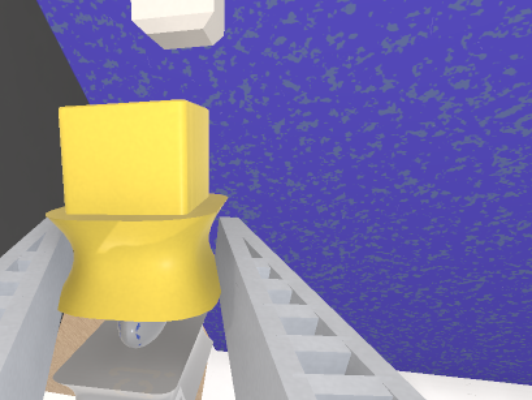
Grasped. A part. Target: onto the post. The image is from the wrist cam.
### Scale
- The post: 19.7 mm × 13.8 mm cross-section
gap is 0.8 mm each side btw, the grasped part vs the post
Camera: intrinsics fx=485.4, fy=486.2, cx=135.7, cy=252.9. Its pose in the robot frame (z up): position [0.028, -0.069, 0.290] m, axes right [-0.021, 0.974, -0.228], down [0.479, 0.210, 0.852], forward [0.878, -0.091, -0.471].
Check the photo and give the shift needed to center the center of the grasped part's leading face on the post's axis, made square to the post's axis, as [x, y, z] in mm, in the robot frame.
[1.8, 7.4, -4.0]
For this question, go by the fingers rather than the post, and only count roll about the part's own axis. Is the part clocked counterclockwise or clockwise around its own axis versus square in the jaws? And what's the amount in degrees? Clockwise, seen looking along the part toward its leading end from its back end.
15 degrees counterclockwise
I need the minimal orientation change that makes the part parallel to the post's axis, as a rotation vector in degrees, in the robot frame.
[0, 0, 0]
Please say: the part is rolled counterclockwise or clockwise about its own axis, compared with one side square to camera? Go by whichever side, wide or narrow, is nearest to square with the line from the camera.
counterclockwise
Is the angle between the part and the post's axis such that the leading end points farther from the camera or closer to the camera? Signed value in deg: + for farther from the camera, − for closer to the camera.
0
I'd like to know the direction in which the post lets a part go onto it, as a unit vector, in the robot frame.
[-0.66, -0.22, -0.72]
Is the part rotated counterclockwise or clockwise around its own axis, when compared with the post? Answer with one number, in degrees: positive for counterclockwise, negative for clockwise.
1
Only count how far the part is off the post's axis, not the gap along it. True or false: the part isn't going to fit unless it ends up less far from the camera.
False
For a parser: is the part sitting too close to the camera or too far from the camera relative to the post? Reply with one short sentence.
It is too close to the camera.
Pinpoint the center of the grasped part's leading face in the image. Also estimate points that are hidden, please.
(140, 108)
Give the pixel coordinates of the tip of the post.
(181, 40)
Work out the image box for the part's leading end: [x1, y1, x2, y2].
[54, 98, 209, 114]
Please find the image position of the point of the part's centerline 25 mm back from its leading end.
(145, 240)
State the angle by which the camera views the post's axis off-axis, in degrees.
79
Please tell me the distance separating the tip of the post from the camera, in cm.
9.9 cm
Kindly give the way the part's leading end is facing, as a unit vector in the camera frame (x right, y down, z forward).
[-0.04, -0.97, -0.22]
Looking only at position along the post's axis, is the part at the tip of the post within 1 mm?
no
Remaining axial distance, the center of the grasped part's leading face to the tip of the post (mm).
12 mm
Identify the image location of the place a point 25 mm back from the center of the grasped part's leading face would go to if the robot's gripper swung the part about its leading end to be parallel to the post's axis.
(145, 240)
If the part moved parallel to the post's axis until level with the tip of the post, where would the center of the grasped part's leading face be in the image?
(138, 38)
